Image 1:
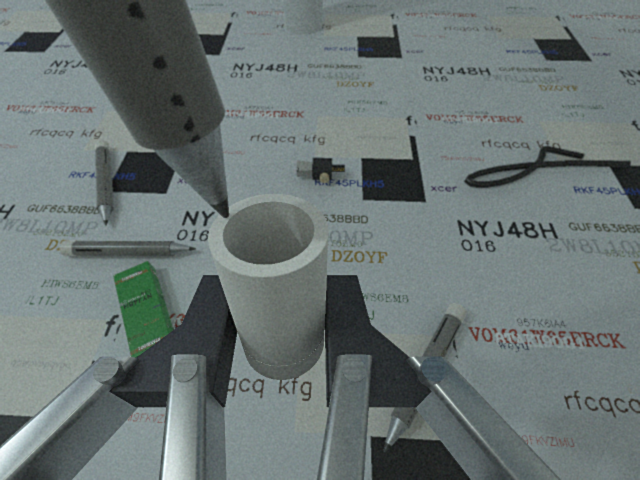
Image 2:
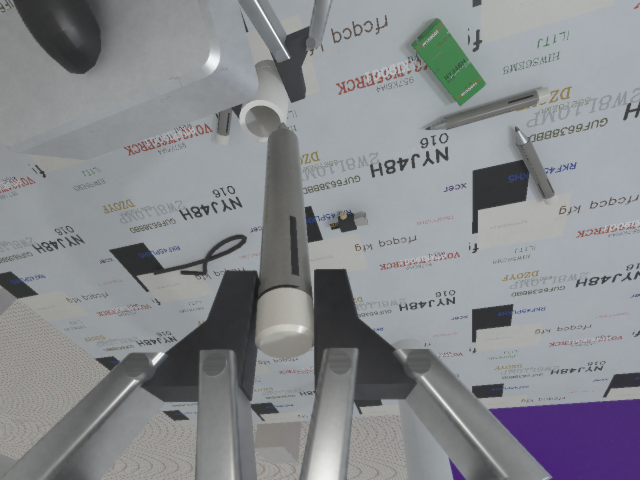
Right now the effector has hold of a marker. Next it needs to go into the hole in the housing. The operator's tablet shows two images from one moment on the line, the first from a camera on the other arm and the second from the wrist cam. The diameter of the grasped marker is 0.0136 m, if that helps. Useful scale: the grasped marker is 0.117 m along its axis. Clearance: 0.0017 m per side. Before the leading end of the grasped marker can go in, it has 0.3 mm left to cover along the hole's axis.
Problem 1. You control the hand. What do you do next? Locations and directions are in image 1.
Tilt the marker's back end 8° right and 4° farther from the camera, pivoting on its leading end. Shift the marker 7.4 mm right and 6.1 mm closer to the camera. Then push it straight in.

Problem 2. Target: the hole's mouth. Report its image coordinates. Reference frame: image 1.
[269, 230]

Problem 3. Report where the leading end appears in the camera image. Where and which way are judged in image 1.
[225, 215]

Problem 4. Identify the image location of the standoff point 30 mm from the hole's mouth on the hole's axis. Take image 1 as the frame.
[244, 52]

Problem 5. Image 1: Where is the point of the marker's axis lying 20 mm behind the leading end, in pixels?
[181, 124]

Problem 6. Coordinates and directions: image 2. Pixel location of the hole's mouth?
[263, 122]

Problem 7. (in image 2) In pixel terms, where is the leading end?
[282, 123]

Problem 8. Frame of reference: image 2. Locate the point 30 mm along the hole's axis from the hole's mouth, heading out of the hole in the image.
[256, 161]

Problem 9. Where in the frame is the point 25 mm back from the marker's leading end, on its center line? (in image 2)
[283, 148]

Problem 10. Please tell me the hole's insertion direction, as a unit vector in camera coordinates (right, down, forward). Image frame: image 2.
[-0.01, -0.78, 0.63]

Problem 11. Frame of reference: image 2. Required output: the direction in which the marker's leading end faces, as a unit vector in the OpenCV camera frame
[-0.08, -0.68, 0.73]

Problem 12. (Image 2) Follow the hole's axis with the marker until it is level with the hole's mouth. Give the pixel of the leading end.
[283, 123]

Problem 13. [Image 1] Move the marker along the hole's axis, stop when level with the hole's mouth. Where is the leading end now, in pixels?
[226, 216]
